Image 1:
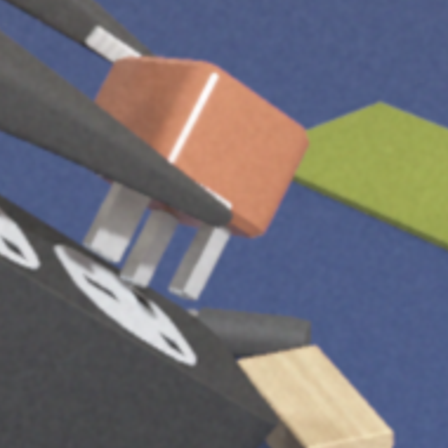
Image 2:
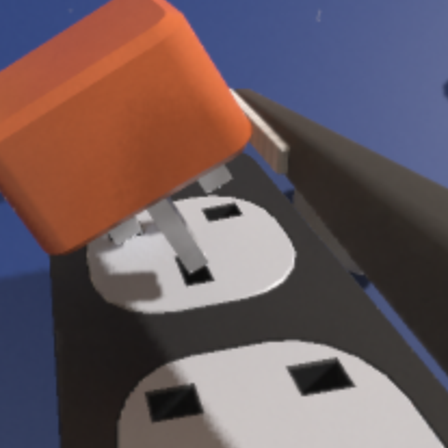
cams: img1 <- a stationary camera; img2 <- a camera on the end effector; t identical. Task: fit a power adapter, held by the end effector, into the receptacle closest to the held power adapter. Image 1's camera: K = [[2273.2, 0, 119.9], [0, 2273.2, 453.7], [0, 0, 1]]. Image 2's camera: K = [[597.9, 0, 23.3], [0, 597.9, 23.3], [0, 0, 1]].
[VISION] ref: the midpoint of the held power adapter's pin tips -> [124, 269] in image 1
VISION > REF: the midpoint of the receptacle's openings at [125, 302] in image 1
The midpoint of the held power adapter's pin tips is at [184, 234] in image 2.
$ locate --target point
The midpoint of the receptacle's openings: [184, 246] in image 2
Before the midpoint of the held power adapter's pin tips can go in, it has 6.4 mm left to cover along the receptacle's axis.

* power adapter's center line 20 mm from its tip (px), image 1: [165, 190]
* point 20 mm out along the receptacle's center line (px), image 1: [179, 233]
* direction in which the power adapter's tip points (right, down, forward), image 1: [-0.45, 0.89, -0.07]
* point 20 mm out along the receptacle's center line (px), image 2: [168, 160]
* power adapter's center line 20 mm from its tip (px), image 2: [131, 156]
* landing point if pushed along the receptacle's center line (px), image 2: [189, 261]
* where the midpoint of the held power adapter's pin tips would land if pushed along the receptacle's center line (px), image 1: [107, 291]

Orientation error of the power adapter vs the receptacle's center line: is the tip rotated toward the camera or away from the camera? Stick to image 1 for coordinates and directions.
toward

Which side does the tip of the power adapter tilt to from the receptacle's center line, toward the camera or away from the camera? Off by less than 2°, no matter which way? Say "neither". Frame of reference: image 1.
toward

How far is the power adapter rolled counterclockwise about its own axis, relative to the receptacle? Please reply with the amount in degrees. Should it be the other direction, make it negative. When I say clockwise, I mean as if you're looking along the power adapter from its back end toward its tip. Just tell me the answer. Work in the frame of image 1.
0.1

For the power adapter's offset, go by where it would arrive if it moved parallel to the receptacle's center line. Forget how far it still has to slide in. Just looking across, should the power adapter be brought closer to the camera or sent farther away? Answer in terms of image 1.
farther away

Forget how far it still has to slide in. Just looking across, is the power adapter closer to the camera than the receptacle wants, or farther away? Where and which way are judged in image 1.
closer

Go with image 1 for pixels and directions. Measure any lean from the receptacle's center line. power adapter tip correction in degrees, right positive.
-10.3

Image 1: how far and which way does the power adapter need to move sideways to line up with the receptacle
4.7 mm right

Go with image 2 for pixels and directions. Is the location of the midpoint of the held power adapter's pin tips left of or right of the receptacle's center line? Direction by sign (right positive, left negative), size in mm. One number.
0.5
